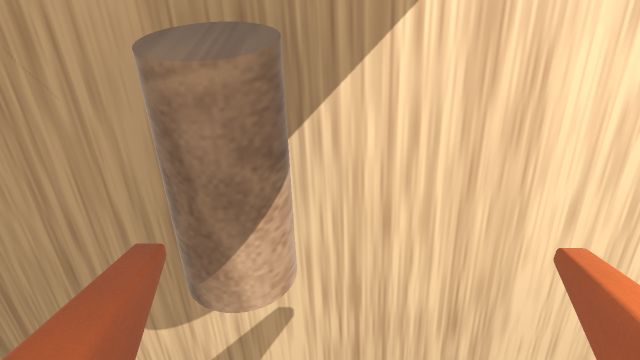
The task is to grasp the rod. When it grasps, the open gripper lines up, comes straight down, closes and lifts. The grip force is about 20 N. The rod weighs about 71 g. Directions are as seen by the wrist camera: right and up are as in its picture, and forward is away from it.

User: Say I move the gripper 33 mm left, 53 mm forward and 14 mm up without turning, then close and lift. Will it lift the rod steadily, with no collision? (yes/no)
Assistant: yes

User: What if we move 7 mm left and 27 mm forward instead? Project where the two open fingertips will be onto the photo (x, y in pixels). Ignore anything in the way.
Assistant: (172, 235) and (485, 238)

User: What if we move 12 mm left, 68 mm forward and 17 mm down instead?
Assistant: (190, 269) and (433, 272)

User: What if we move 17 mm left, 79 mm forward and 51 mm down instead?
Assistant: (185, 350) and (414, 352)

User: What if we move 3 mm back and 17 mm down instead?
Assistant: (161, 327) and (560, 331)

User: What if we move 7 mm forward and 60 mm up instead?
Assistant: (174, 6) and (540, 10)

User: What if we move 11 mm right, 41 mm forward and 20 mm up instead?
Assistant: (241, 168) and (526, 172)

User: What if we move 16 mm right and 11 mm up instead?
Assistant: (234, 202) and (623, 206)

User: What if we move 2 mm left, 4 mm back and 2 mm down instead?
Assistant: (149, 260) and (554, 264)
